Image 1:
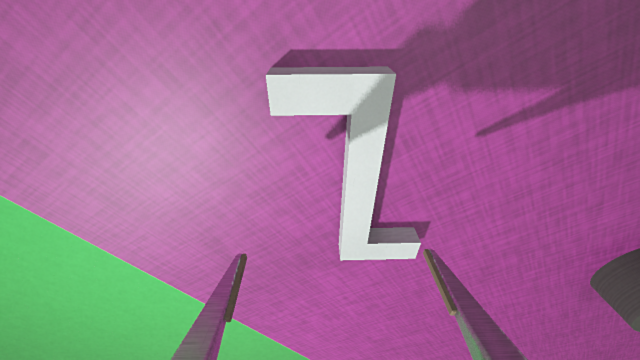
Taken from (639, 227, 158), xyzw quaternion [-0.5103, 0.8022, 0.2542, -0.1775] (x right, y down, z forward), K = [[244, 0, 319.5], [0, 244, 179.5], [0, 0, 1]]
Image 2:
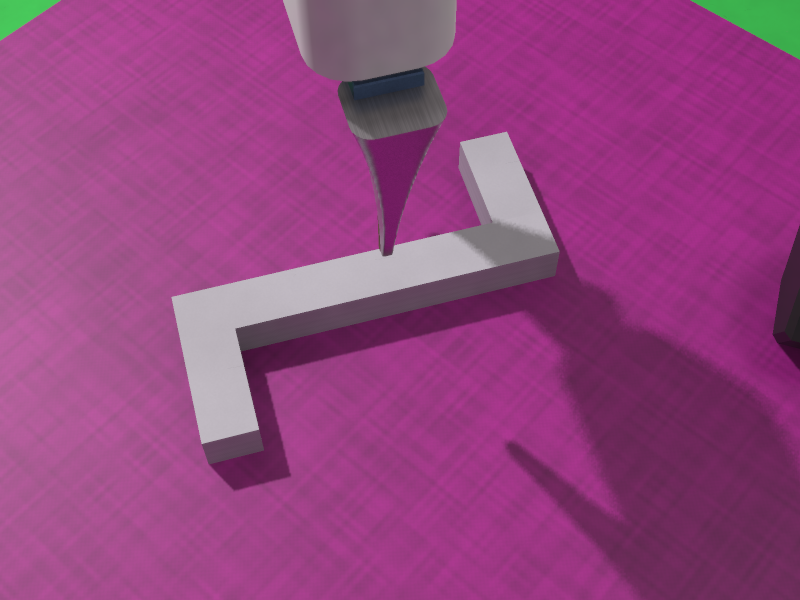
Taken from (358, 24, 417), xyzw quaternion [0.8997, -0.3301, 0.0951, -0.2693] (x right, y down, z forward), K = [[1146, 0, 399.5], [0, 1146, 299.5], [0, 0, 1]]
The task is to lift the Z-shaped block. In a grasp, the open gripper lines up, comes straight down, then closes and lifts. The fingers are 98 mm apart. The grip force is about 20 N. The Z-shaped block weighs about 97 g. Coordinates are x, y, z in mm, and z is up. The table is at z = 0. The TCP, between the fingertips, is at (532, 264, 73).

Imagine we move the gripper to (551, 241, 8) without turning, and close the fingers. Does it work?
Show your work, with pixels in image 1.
Open fingertips: (278, 154) and (417, 151)
Their height above the table: 8 mm
Way in: clear.
The fingers overlap it by 10 mm from their tips.
Width at the pads: 22 mm
Once gripped, the pads press on it head-on.
Weight: about 97 g
Center of mass: (358, 184), 28 mm horizontally from the middle of where it's gripped
The pads can hold that.
Answer: Yes
